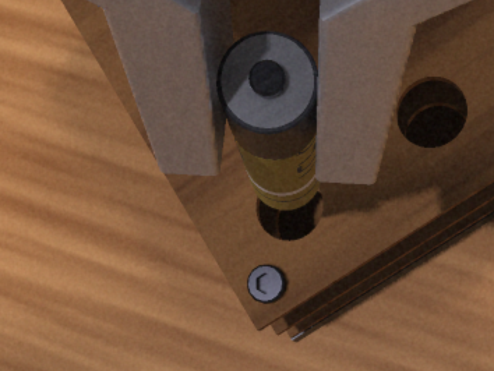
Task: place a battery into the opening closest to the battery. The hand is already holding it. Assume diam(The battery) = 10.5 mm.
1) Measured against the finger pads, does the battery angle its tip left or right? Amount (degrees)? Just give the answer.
0°
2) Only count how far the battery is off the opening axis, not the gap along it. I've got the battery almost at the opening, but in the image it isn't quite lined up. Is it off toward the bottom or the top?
top
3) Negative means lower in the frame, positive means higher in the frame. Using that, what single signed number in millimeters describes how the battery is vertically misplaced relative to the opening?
+1.9 mm
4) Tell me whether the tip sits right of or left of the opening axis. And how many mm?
2.6 mm right
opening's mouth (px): (289, 206)
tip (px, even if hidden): (285, 175)
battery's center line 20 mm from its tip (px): (279, 141)
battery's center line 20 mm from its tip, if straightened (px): (251, 140)
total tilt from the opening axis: 10°
